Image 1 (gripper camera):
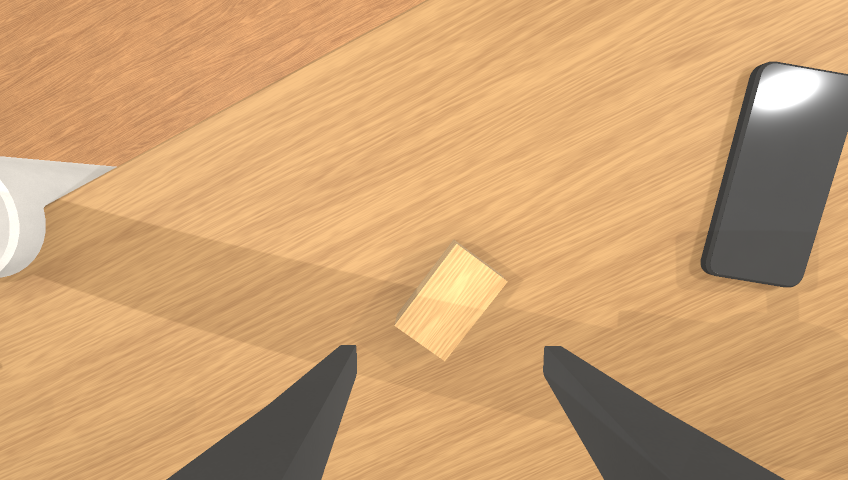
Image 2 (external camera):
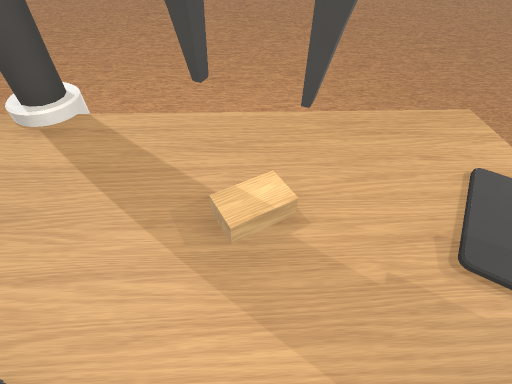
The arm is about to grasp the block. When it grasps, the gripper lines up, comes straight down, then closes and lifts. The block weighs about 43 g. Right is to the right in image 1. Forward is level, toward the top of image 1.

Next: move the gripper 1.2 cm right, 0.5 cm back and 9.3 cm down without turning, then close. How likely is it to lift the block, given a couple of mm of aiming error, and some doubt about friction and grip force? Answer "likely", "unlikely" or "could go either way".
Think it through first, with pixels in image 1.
Open fingertips: (401, 302) and (514, 302)
Their height above the table: 2.9 cm
Way in: clear.
Between the pads: nothing. They close 0.5 cm short of it.
Answer: unlikely

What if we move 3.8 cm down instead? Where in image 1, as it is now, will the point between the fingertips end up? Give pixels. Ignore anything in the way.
(444, 324)

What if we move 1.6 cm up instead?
(453, 379)
